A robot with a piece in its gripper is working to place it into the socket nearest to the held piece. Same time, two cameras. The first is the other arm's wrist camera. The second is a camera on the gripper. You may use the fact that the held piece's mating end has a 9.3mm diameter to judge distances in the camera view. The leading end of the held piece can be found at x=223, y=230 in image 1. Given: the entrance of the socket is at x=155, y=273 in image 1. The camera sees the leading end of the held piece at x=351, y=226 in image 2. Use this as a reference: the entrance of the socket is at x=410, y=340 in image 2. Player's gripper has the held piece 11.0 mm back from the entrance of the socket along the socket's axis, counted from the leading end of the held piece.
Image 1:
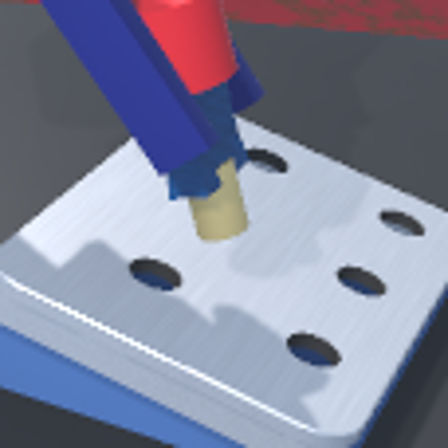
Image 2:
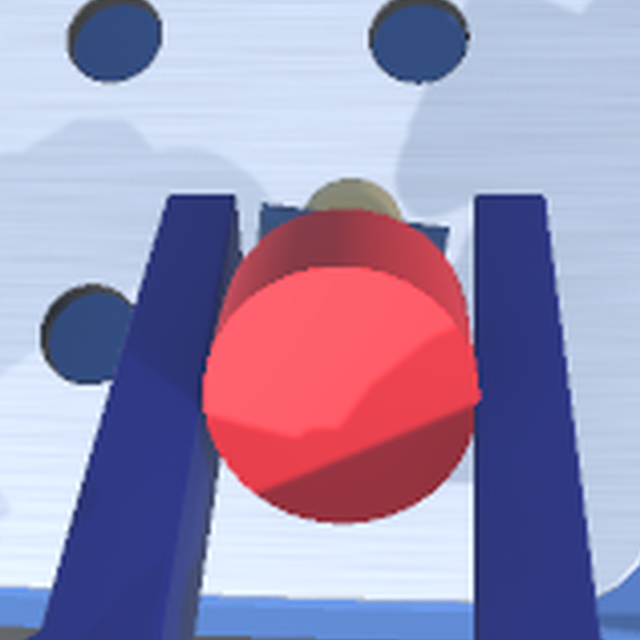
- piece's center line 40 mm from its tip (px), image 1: x=166, y=13
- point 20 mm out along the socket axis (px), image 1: x=189, y=177
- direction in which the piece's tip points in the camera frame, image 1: [0.26, 0.89, 0.37]
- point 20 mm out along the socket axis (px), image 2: x=399, y=286
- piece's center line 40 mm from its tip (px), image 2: x=342, y=383
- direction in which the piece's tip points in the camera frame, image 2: [-0.05, -0.26, 0.96]
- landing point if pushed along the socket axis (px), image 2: x=360, y=259
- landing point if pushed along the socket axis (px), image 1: x=205, y=282
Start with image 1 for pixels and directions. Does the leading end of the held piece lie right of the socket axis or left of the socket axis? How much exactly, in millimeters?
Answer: right, 8.7 mm
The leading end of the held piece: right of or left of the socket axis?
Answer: right
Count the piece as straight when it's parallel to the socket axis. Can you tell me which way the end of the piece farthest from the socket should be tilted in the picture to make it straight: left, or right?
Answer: Right
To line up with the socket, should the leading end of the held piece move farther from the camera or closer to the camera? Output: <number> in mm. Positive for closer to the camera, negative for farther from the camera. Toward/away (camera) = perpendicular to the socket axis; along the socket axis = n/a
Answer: 3.2
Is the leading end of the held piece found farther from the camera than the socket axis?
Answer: yes
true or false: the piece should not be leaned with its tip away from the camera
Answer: false
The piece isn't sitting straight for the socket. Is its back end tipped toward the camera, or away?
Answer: Away
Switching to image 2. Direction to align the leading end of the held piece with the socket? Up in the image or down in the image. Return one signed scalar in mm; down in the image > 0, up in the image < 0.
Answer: 7.9
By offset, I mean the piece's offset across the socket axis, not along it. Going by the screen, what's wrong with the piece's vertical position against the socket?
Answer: It's high
